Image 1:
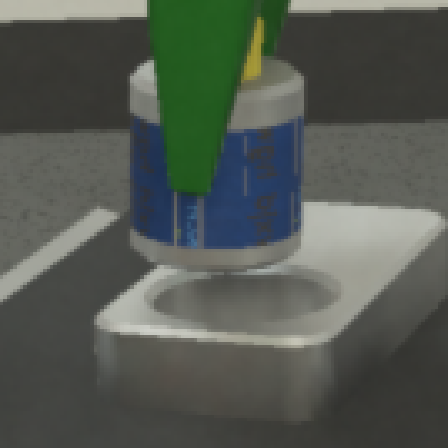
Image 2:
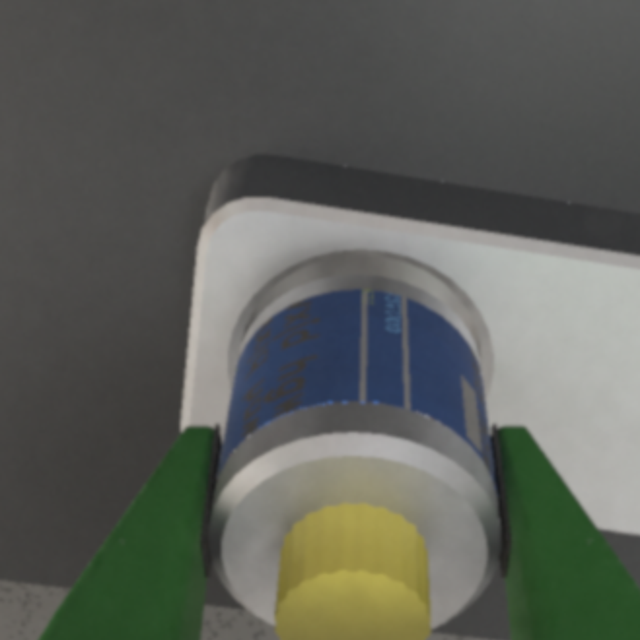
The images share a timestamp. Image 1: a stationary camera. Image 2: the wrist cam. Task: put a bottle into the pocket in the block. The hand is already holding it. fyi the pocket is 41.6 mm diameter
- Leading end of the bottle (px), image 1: (215, 248)
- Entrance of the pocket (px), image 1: (243, 292)
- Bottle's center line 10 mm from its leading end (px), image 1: (216, 206)
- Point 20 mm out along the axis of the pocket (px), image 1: (240, 208)
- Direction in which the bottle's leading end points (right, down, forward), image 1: [0.00, 0.96, 0.29]
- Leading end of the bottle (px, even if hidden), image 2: (358, 373)
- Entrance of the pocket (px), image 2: (360, 370)
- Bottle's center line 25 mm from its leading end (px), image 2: (356, 474)
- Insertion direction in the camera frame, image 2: [0.00, -0.59, 0.80]
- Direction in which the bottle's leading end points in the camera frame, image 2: [0.02, -0.64, 0.77]
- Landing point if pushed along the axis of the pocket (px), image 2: (358, 340)
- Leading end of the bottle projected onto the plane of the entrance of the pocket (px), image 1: (217, 292)
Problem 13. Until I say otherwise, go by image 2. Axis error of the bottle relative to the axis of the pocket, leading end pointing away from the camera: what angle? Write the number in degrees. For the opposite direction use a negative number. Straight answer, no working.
-3
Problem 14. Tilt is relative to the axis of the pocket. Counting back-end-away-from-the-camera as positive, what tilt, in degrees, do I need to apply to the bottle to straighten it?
-3 degrees
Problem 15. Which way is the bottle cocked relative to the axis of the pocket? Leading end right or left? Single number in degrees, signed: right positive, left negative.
1
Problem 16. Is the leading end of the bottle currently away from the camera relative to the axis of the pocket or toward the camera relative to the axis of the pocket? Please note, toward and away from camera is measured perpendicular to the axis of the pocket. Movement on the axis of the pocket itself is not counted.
Toward
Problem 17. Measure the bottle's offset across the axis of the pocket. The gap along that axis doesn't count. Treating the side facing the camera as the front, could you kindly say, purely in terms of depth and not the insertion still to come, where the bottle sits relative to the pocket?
In front of it
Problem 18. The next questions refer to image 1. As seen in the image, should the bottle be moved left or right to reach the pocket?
Right
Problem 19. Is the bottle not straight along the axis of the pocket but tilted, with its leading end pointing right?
No
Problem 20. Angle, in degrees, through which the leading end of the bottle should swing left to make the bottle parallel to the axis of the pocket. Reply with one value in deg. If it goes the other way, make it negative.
-3
